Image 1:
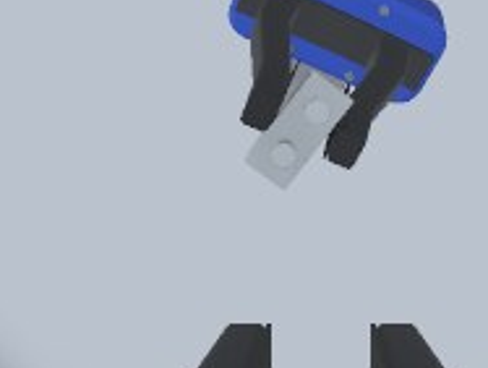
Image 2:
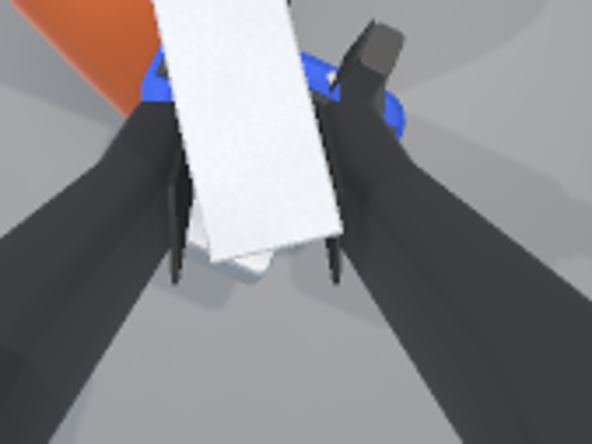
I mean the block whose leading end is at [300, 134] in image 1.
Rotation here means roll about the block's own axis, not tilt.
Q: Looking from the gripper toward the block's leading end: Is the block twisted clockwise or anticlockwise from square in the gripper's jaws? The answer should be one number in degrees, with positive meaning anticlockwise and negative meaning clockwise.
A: 13
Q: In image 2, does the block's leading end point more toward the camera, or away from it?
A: Away
